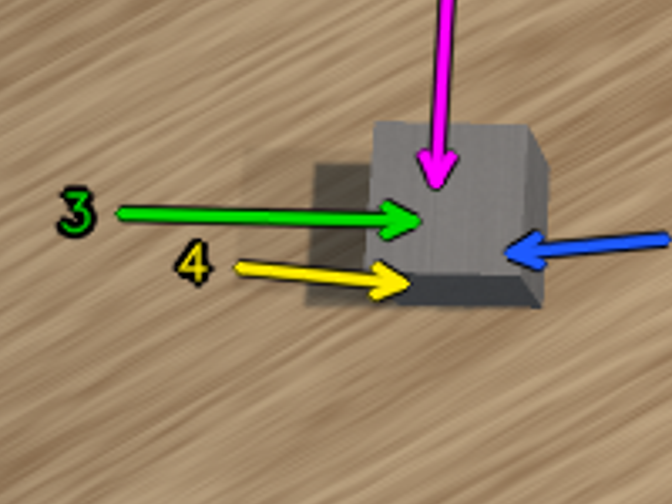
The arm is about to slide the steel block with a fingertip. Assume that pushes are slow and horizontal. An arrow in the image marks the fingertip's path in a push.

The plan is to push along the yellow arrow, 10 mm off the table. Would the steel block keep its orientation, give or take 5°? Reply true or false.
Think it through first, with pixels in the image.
The push goes from (240, 268) to (402, 283).
In the image, it goes mostly right.
The center of mass is at (461, 217).
The push's line passes below the center of mass.
Pushing right, below the center of mass, turns it counterclockwise.
Answer: false
